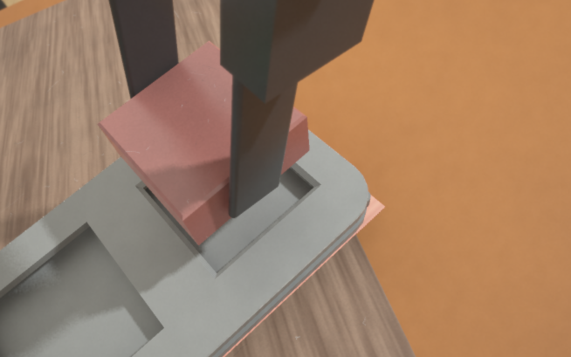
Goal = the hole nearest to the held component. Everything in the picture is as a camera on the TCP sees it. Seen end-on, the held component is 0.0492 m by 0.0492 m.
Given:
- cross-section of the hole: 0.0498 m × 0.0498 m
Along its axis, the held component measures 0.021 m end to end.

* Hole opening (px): (224, 185)
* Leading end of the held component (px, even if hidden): (210, 153)
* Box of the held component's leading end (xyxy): [123, 80, 305, 242]
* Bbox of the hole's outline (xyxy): [141, 113, 314, 271]
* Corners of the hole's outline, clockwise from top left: (141, 185), (231, 113), (314, 184), (215, 271)
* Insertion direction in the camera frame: [0.18, 0.51, 0.84]
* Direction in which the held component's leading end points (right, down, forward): [0.18, 0.51, 0.84]
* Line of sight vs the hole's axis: 30°
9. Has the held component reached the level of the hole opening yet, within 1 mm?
No
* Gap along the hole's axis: 24.8 mm
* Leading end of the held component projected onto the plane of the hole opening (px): (224, 185)
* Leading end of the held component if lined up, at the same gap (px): (211, 153)
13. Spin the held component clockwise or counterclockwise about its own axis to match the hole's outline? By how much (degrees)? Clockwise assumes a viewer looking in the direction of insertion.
0°
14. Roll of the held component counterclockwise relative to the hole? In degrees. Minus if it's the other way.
0
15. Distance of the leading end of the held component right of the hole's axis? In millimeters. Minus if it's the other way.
-0.2
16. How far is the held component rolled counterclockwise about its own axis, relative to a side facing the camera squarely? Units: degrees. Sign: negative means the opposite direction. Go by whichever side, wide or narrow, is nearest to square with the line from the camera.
20
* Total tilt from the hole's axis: 0°
